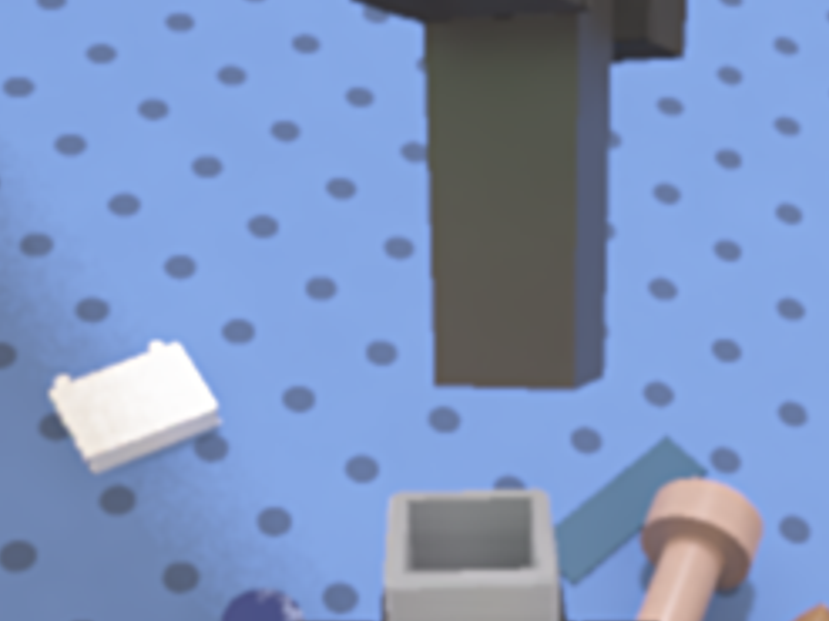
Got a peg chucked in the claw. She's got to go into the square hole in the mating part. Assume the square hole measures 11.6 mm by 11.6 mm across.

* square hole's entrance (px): (470, 533)
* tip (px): (522, 381)
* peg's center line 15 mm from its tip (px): (521, 178)
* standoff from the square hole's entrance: 14.2 mm
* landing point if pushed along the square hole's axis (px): (522, 529)
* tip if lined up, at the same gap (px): (464, 385)

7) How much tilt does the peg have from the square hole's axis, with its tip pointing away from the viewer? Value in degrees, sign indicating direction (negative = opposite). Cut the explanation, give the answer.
-21

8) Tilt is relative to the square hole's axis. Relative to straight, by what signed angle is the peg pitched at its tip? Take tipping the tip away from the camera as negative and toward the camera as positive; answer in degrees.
+21°

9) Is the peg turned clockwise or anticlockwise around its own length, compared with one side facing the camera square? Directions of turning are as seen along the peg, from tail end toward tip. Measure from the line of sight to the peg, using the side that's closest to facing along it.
clockwise

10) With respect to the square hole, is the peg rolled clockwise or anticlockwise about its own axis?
clockwise

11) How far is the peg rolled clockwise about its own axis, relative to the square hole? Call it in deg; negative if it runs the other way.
18
